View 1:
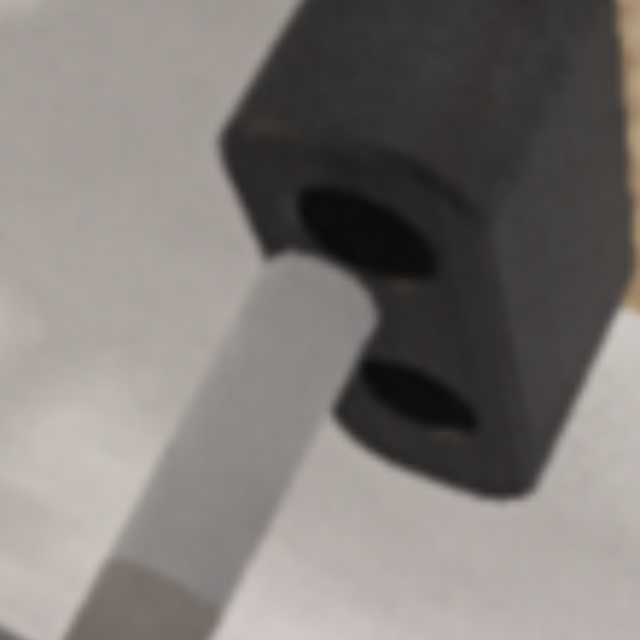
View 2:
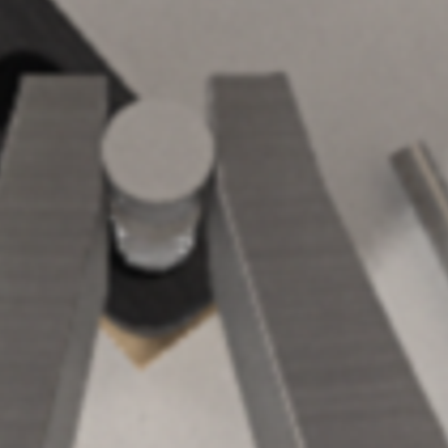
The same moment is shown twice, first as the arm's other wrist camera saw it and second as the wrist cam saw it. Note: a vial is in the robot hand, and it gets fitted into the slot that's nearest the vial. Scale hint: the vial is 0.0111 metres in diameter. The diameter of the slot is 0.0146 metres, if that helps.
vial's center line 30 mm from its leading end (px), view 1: (170,576)
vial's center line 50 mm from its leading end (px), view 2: (157,173)
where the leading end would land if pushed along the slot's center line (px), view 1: (355,226)
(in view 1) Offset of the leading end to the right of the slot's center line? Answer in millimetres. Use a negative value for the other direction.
-1.2
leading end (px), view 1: (322,287)
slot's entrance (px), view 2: (145,235)
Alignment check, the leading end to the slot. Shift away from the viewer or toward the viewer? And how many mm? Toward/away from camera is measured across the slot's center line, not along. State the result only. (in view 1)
away, 1.3 mm
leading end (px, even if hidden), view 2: (155,234)
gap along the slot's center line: 7.0 mm
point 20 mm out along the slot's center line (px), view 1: (267,417)
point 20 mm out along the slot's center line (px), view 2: (145,216)
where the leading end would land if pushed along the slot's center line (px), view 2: (154,240)
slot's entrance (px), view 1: (363,238)
